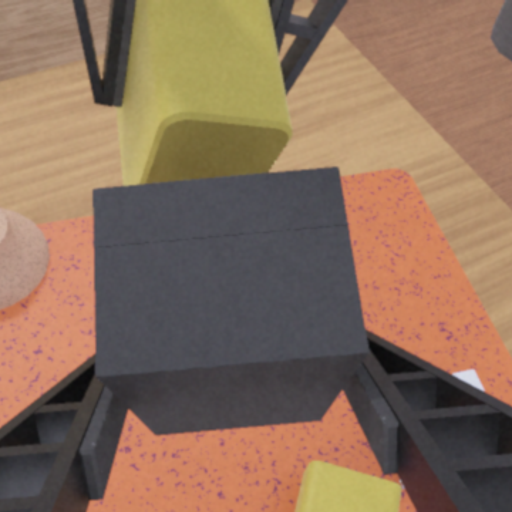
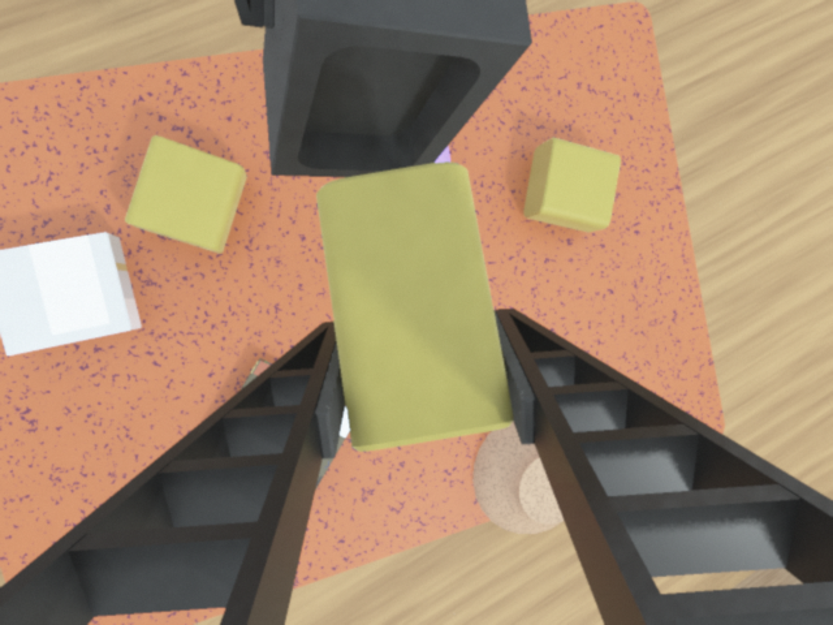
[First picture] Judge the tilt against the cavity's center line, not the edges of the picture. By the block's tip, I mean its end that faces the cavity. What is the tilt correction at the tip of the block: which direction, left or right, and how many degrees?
Left, 3°
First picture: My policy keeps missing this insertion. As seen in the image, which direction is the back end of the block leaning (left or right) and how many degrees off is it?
Left, 3 degrees
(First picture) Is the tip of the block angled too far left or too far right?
Too far right
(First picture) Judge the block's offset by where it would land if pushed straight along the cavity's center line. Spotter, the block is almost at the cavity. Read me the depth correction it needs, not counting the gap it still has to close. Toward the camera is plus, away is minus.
+3.3 mm
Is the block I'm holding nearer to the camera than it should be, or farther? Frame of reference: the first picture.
It's farther than it should be.
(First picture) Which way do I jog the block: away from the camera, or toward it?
toward
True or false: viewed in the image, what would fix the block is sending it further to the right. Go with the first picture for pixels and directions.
True
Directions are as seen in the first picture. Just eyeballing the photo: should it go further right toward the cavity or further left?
It should go further right.
